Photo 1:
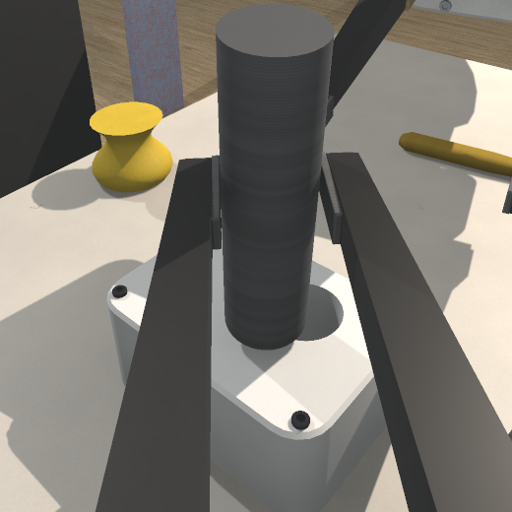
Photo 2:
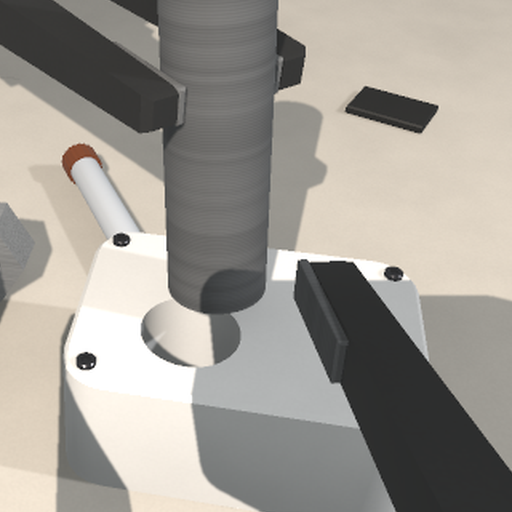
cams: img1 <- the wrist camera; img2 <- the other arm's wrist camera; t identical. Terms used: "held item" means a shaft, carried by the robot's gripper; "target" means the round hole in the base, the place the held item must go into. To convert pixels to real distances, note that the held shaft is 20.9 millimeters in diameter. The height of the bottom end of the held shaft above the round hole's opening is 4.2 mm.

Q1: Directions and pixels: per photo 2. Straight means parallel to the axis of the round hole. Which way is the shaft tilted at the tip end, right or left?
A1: Right
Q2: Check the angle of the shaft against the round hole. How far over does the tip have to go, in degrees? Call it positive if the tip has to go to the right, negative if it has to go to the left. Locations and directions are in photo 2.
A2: -5.6°
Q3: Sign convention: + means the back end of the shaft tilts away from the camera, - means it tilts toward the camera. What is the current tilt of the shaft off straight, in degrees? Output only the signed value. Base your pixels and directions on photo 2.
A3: +4.5
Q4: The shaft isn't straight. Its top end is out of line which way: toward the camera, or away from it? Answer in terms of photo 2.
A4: away
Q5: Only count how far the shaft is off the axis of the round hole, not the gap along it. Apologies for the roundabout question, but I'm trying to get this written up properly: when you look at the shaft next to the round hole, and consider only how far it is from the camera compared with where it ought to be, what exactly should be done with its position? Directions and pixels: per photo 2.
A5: Move it closer to the camera
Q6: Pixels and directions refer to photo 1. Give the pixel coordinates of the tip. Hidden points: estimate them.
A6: (265, 315)
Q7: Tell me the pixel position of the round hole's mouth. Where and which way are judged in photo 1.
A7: (303, 310)
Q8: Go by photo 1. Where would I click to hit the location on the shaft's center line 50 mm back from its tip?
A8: (270, 162)
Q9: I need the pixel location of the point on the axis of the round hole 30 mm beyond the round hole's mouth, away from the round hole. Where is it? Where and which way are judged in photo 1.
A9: (306, 220)
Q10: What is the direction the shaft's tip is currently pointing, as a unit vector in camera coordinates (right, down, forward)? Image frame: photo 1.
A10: [0.00, 0.79, 0.62]
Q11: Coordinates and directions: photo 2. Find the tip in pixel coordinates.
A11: (216, 285)
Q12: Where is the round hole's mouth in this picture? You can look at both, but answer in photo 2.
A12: (190, 330)
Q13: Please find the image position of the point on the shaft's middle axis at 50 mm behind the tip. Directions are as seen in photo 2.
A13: (217, 61)
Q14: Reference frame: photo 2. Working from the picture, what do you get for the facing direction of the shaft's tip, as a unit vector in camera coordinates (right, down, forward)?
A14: [0.07, 0.82, 0.56]
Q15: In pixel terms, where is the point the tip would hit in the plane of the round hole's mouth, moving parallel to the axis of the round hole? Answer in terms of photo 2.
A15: (214, 299)
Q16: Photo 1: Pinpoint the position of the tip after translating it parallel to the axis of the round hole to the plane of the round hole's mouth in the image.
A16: (265, 326)
